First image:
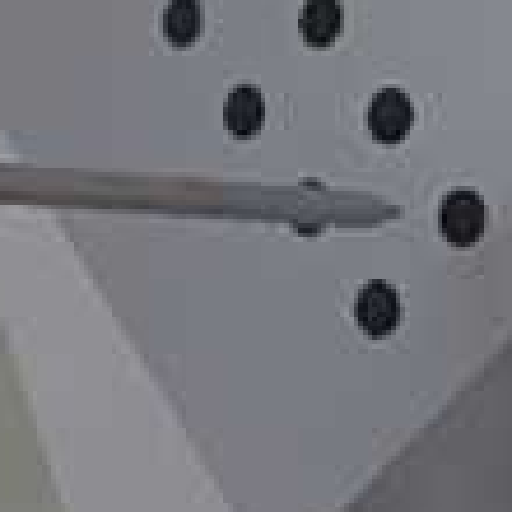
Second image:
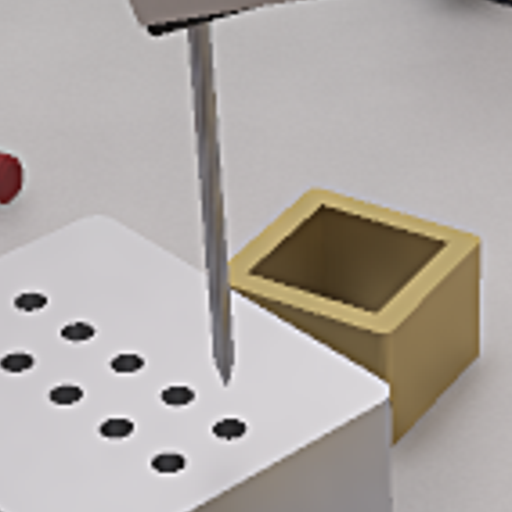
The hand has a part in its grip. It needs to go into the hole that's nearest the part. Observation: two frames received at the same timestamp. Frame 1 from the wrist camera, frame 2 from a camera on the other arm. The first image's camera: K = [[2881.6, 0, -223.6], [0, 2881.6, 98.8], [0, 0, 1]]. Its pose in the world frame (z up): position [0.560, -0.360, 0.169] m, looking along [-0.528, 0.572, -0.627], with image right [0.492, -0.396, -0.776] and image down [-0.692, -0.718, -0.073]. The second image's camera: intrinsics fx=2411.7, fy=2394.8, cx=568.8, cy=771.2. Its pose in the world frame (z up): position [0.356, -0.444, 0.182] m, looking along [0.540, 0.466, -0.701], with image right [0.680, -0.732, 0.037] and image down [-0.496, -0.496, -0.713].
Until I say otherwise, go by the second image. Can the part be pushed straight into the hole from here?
Yes. It's lined up and straight, so slide it straight in.
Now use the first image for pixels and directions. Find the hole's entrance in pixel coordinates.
(462, 217)
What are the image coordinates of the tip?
(402, 213)
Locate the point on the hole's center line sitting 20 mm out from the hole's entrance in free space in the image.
(232, 200)
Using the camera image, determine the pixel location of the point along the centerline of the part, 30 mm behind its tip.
(27, 185)
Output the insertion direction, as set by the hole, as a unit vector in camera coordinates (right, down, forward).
[0.78, 0.07, 0.63]
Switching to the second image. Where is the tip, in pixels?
(226, 386)
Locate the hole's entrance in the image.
(229, 429)
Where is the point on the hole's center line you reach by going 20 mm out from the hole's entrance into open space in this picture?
(217, 264)
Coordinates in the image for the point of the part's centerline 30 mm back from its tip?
(206, 123)
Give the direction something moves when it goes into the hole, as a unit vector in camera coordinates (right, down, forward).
[-0.04, 0.71, 0.70]
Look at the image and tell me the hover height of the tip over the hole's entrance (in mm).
5.5 mm
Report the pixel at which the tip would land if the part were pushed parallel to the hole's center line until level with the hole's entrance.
(229, 429)
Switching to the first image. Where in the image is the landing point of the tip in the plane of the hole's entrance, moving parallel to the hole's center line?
(462, 217)
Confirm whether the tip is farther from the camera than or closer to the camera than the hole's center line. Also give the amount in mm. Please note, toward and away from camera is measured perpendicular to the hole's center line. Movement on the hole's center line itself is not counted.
0.0 mm
